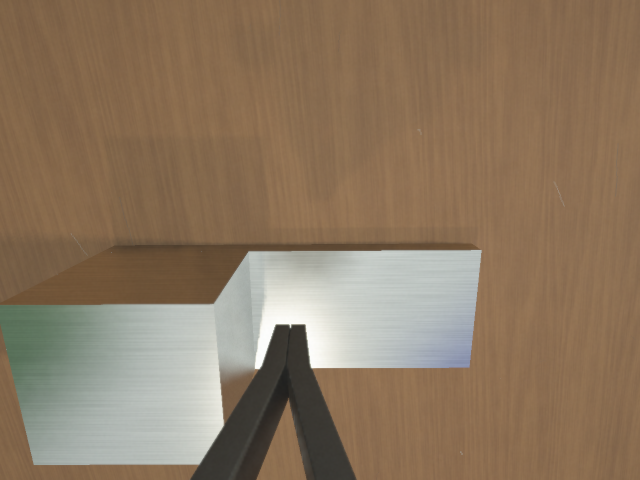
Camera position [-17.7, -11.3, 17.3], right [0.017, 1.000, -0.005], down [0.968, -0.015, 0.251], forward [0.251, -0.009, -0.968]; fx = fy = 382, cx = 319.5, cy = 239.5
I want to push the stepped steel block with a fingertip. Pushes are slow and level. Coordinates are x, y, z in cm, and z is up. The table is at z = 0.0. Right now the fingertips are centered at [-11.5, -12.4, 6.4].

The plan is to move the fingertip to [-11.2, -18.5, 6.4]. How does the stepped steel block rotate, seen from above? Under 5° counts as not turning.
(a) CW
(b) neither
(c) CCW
c

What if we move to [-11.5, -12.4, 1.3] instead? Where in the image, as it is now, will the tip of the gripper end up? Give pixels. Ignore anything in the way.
[300, 284]

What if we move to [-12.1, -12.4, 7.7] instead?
[286, 345]
